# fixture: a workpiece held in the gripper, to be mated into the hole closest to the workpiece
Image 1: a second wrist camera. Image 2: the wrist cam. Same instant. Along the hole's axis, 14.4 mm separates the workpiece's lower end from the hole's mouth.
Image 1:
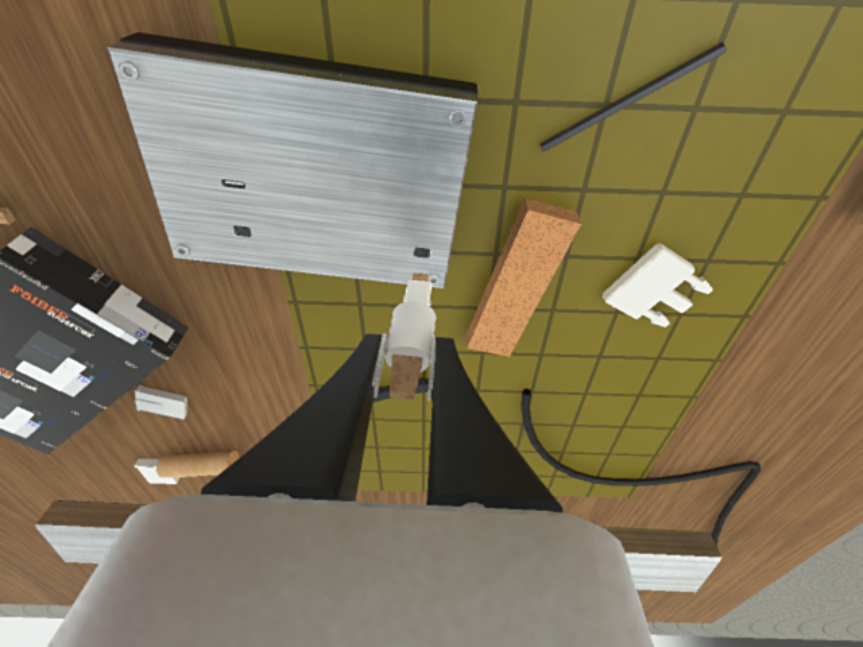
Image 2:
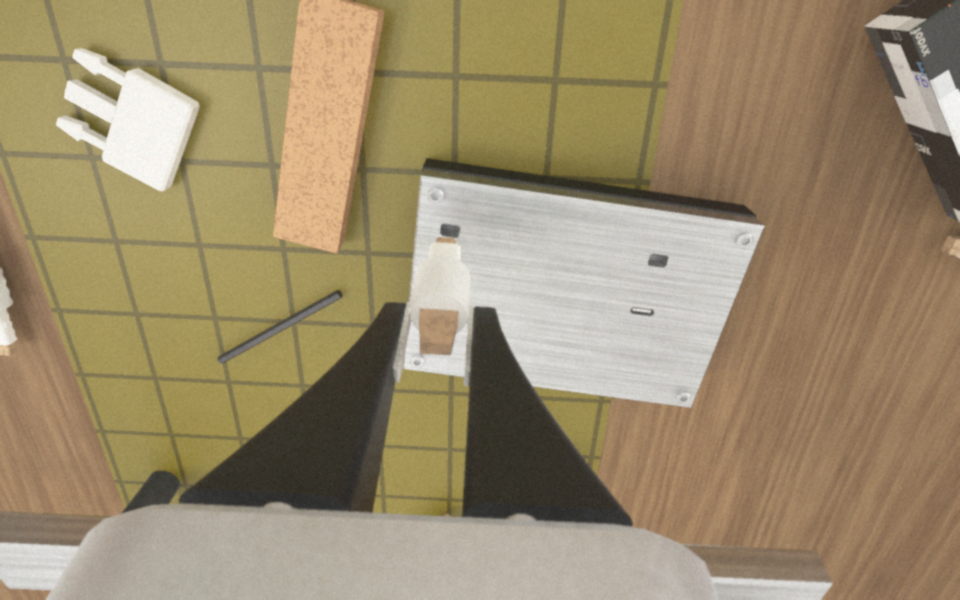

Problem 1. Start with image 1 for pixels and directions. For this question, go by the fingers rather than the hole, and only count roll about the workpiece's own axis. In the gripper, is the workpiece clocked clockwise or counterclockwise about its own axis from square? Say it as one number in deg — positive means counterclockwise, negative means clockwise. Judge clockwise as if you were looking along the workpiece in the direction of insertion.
-2
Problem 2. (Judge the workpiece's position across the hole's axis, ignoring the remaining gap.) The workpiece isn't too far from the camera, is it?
Yes, it is.
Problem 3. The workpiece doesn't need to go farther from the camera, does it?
No, it doesn't.
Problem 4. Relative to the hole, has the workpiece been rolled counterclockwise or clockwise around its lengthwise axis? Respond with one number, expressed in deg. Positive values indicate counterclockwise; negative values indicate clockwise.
3
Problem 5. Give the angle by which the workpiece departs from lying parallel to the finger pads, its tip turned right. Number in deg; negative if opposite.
2
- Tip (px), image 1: (420, 277)
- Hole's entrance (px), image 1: (422, 253)
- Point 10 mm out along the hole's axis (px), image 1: (420, 267)
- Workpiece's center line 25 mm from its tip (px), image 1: (413, 319)
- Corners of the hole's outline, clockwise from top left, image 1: (414, 247), (430, 249), (429, 258), (413, 256)
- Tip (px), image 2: (445, 243)
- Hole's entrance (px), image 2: (450, 231)
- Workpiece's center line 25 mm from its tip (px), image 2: (442, 280)
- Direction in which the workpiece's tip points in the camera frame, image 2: [-0.01, -0.48, 0.88]
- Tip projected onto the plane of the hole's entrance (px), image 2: (449, 226)
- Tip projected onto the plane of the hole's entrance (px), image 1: (422, 256)
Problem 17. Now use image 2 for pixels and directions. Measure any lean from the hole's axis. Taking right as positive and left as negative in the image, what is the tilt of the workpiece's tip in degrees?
-3°
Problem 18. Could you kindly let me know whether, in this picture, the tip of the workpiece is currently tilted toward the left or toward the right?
The tip is tilted toward the left.
